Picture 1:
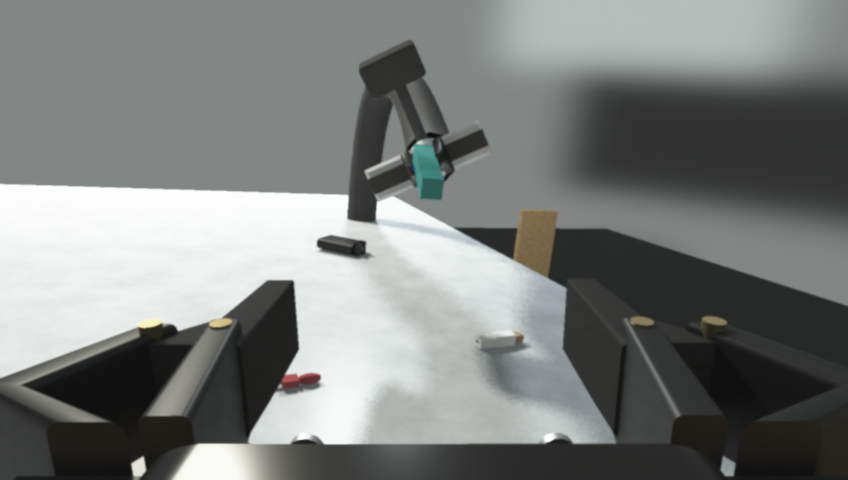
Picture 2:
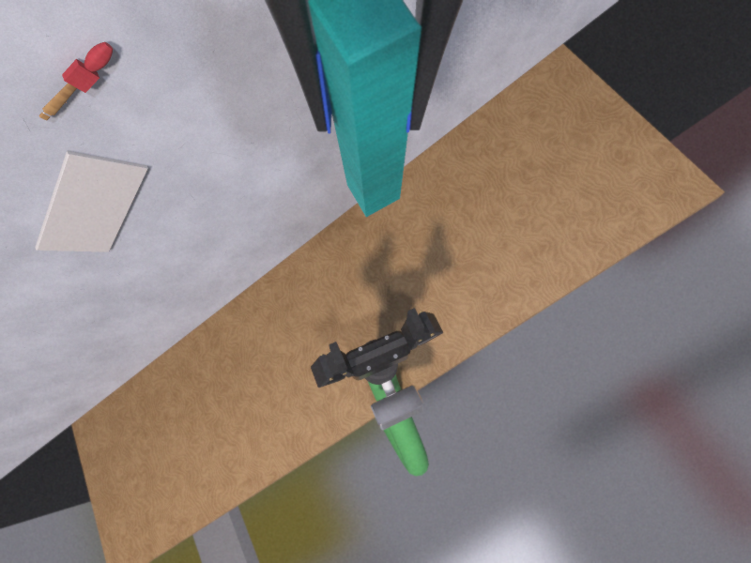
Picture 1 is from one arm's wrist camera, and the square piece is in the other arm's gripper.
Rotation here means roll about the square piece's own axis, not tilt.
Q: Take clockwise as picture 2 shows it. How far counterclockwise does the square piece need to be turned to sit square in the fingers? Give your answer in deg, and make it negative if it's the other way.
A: -29
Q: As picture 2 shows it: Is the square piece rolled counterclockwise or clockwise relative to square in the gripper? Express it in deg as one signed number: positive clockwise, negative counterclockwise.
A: -29
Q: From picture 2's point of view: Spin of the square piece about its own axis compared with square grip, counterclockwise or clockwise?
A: counterclockwise
